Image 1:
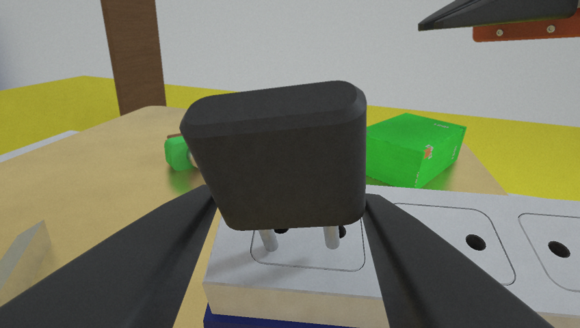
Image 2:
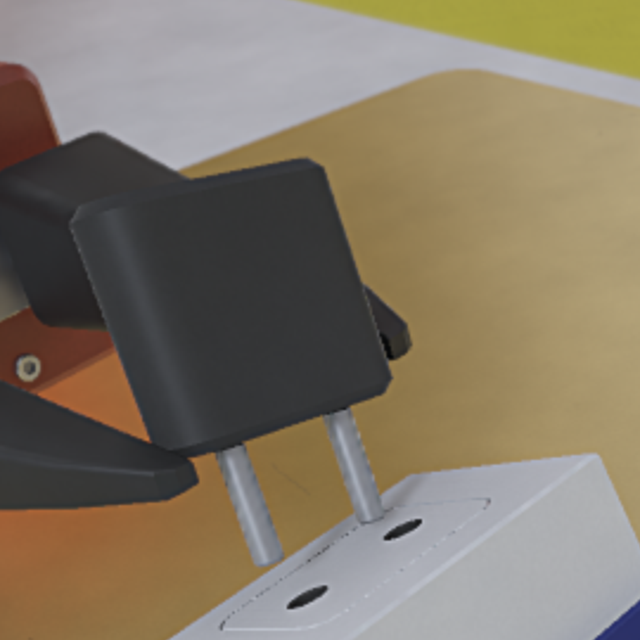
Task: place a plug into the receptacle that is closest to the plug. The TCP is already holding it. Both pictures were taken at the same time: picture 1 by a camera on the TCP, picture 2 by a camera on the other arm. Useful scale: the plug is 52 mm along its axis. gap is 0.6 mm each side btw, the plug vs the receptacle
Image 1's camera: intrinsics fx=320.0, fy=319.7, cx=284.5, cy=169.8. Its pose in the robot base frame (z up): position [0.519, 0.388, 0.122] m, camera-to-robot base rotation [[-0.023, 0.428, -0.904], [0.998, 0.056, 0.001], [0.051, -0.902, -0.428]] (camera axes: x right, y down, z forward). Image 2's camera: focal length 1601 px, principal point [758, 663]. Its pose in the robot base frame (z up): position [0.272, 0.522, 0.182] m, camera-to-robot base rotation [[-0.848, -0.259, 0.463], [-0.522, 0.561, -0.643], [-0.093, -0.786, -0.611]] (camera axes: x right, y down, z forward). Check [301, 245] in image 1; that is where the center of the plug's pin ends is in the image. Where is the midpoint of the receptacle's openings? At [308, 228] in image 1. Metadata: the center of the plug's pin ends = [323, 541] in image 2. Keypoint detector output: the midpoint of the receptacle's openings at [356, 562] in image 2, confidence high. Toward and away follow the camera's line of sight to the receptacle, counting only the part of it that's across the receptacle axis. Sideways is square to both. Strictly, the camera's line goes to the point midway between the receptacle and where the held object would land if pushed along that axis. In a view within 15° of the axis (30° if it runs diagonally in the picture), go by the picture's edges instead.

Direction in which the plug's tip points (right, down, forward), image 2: [0.25, 0.93, 0.28]
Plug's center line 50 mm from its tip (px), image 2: [203, 198]
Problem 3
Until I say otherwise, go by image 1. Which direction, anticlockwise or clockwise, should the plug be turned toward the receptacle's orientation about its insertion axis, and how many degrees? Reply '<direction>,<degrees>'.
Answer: clockwise,2
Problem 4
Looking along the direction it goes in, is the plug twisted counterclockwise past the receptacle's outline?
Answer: Yes.
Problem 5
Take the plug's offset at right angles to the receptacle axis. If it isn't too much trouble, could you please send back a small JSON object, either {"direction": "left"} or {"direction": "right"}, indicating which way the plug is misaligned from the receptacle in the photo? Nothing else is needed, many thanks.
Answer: {"direction": "left"}
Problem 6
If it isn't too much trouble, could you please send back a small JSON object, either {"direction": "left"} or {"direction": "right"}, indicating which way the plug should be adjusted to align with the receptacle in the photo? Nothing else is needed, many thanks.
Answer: {"direction": "right"}
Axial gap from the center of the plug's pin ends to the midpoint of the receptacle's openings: 2.8 mm
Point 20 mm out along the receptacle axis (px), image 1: [313, 188]
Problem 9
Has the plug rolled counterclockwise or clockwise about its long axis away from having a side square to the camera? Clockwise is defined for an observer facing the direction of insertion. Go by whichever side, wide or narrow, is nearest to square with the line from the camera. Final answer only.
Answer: Clockwise
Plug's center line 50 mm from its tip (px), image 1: [270, 111]
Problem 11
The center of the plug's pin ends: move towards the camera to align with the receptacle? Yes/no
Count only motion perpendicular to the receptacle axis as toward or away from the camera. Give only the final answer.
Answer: No
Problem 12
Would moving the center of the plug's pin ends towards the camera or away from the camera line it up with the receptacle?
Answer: Away
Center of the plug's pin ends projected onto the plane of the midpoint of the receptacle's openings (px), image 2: [332, 557]
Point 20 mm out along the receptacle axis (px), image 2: [289, 437]
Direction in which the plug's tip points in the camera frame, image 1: [0.17, 0.71, 0.69]
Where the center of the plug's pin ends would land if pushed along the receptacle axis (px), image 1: [301, 250]
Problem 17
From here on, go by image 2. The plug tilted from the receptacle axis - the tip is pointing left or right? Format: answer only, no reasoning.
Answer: Left
